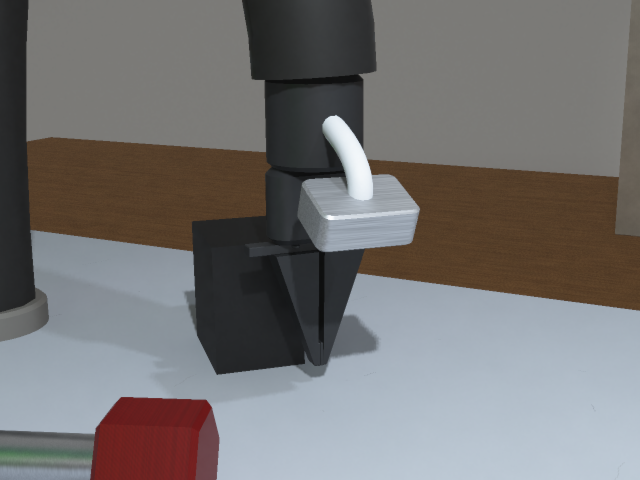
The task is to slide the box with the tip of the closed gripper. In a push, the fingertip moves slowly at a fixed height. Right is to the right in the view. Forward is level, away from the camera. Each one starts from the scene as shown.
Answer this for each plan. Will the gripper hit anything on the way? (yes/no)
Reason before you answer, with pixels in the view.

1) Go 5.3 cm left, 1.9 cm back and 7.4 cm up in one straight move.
Path of the gripper's tip: (317, 362) to (227, 260)
Height above the table: 1.4 cm to 8.7 cm
Nothing is in the way.
Answer: no

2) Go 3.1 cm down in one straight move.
Path of the gripper's tip: (317, 362) to (318, 407)
Height above the table: 1.4 cm to -1.8 cm
After 1.5 cm, a finger hits the table at (320, 386).
Answer: yes

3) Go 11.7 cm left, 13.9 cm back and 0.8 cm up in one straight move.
Path of the gripper's tip: (317, 362) to (78, 456)
Height above the table: 1.4 cm to 2.2 cm
After 15.4 cm, a finger hits the dumbbell at (133, 431).
Answer: yes
